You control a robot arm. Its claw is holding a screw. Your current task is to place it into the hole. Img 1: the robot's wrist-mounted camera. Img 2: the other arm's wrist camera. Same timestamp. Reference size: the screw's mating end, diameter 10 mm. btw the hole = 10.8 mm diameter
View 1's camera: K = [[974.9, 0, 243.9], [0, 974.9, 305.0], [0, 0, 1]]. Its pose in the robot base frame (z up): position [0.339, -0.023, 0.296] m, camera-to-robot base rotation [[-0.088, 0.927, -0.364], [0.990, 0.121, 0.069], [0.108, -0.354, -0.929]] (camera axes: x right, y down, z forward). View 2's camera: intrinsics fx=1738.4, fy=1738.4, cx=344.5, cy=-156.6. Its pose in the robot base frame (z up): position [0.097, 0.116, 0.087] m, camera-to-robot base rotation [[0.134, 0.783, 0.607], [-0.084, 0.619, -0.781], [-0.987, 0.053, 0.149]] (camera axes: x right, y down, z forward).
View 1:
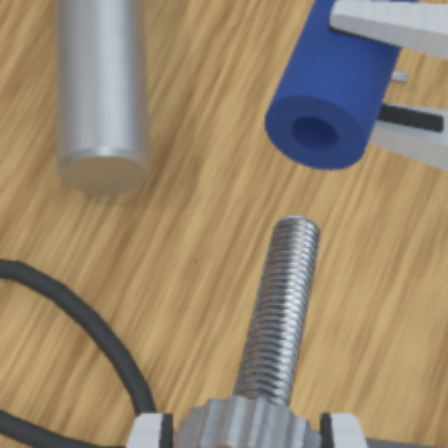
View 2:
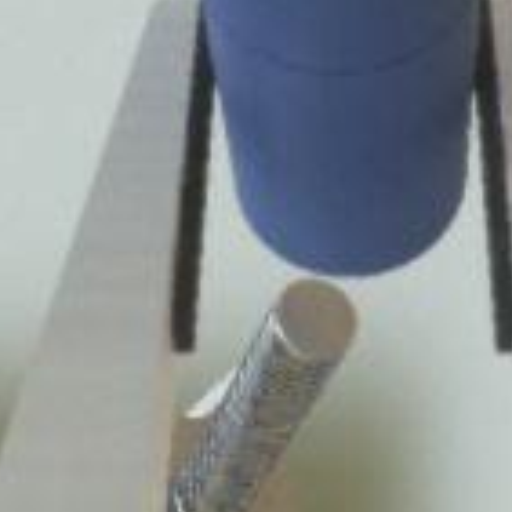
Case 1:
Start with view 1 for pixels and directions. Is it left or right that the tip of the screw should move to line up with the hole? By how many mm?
Left, 4 mm
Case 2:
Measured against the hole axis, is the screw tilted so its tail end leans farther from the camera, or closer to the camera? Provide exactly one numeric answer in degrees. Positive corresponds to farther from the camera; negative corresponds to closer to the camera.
-17
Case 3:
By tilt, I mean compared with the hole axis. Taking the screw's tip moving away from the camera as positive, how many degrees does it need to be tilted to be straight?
-17°
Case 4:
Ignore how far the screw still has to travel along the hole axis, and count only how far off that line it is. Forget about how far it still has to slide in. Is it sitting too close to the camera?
Yes
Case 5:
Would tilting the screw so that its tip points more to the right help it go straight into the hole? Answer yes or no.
yes
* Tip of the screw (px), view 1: x=297, y=233
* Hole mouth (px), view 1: x=314, y=134
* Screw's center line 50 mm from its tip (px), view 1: x=255, y=424
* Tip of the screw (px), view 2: x=316, y=316
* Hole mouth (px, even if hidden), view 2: x=350, y=167
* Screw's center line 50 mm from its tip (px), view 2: x=218, y=487
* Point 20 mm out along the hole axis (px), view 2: x=354, y=251
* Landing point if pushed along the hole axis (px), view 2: x=304, y=204
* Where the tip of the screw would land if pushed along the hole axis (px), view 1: x=336, y=128
